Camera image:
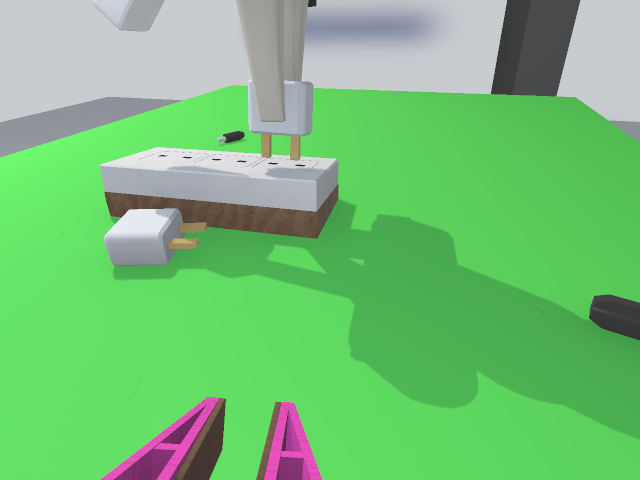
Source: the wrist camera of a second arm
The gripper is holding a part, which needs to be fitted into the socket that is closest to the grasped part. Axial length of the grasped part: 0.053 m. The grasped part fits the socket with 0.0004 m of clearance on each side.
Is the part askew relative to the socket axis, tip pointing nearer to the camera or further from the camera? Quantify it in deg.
Nearer, 2°
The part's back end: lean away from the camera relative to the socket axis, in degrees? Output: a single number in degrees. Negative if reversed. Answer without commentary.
2
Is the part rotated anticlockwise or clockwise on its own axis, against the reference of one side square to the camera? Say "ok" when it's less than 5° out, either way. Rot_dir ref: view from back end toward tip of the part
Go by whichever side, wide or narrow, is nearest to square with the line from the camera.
Clockwise
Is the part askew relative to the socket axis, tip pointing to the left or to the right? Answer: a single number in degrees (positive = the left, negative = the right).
2
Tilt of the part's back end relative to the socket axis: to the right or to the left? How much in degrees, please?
Right, 2°
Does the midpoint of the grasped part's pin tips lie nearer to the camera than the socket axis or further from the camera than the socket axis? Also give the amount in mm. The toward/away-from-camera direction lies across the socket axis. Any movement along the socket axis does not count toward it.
Can't tell exactly from this view: probably between 18 mm nearer and 4 mm nearer. A closer look or another angle would help.
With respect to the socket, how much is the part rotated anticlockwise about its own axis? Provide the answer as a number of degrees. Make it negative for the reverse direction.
-1
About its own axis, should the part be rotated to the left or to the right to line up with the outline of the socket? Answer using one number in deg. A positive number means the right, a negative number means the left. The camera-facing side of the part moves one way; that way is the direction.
1
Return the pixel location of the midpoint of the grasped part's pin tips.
(280, 158)
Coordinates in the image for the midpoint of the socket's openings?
(286, 164)
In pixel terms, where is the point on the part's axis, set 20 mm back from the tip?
(280, 130)
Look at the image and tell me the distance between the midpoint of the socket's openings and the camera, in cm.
31.2 cm
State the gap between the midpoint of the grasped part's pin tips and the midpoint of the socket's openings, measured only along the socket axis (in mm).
8 mm
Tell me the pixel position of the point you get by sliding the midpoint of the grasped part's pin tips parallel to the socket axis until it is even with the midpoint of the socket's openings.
(281, 169)
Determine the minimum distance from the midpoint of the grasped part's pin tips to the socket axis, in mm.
15 mm
